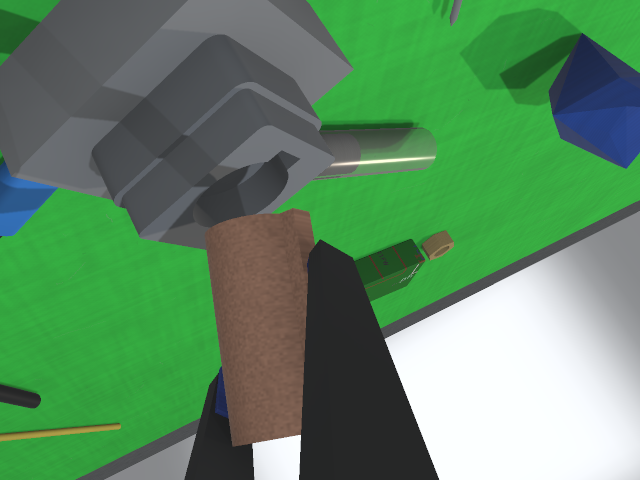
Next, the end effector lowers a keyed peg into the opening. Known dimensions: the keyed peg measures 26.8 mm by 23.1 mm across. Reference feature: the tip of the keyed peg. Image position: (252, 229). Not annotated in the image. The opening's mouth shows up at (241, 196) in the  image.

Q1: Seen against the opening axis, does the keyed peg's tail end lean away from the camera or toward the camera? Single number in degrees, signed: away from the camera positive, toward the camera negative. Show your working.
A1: If it were straight, the keyed peg would be seen about 66° from end-on
It's seen about 73° from end-on
Its tail end leans 73 - 66 = 7° away from the camera, so its leading end points toward the camera
Answer: +7
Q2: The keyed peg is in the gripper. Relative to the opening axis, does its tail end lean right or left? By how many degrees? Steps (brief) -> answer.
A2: Leading end at (252, 229)
30 mm back along its center line: (271, 354)
If it were straight, that would be at (311, 336)
The difference has a component of 43.6 px left
At about 4.44 px/mm, that's 43.6 / 4.44 = 9.8 mm
Its tail end leans asin(9.8 / 30) = 19° that way, so its leading end points right
Answer: Left, 19°
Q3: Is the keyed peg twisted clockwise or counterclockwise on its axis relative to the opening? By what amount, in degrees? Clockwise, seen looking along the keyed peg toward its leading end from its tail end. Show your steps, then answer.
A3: Across its leading end, its midline runs from (213, 245) to (295, 212)
Matched to the opening, that would run from (208, 244) to (300, 213)
So it's rolled about 9° counterclockwise
Answer: Counterclockwise, 9°
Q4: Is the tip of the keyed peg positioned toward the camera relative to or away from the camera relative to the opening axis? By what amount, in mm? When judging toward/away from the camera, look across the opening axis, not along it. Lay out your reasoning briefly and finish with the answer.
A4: Leading end at (252, 229), opening at (241, 196)
Gap along the axis ≈ 11.2 mm
Pushed straight in, it lands at (232, 193)
Its miss has a component of 6.8 px toward the camera
Scale that way ≈ 1.87 px/mm
Offset = 6.8 / 1.87 = 3.6 mm
Answer: Toward, 3.6 mm
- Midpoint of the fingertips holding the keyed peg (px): (277, 319)
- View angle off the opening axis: 63°
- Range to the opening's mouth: 17.5 cm
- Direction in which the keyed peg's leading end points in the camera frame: [-0.17, -0.95, 0.26]
